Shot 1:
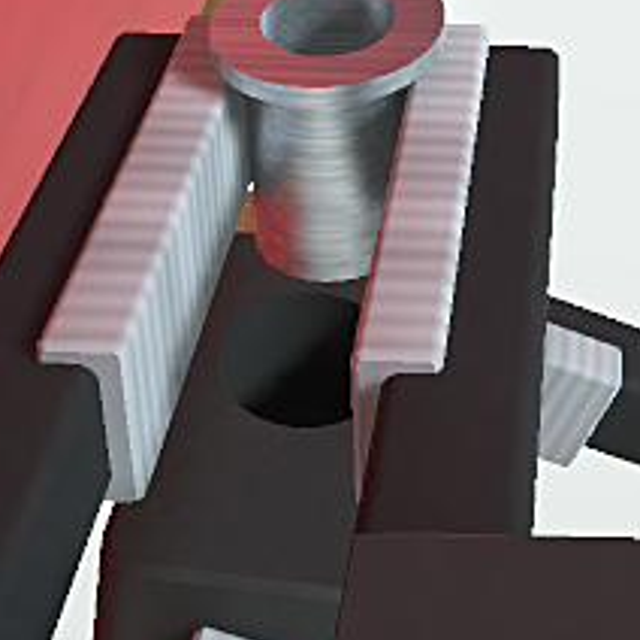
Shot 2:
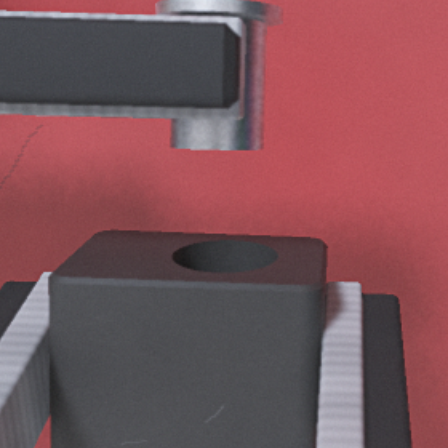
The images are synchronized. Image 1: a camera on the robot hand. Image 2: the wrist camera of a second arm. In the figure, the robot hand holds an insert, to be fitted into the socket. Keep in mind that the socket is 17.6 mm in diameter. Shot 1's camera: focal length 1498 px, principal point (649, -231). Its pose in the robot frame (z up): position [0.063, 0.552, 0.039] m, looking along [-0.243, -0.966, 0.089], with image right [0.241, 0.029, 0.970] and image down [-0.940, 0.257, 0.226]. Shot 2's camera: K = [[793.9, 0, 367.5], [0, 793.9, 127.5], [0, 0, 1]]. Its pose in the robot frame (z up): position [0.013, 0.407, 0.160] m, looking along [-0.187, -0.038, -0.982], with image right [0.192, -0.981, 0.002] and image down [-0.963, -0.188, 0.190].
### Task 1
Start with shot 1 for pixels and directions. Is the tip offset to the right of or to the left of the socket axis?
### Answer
right
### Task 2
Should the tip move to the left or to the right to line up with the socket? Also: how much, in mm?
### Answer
1 mm left
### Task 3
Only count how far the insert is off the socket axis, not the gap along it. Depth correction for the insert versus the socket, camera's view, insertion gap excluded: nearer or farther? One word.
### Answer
farther
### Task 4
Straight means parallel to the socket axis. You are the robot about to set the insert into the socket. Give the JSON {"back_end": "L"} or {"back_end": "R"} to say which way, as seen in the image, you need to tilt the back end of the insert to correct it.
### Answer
{"back_end": "R"}
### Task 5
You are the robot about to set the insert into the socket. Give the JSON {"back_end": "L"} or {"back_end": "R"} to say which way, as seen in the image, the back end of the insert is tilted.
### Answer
{"back_end": "L"}
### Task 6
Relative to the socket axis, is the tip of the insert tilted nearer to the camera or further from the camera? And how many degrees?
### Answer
0°
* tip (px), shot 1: (337, 223)
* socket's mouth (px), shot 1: (307, 356)
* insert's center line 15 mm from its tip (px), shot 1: (331, 92)
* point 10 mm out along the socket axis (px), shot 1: (319, 279)
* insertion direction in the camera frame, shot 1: [-0.20, 0.90, 0.38]
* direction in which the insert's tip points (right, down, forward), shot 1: [-0.05, 0.91, 0.41]
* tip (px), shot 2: (217, 148)
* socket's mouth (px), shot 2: (225, 255)
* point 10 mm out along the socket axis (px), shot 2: (226, 197)
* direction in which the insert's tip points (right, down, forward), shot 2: [-0.02, 1.00, 0.00]
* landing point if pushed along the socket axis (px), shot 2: (215, 257)
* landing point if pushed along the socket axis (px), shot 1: (314, 369)
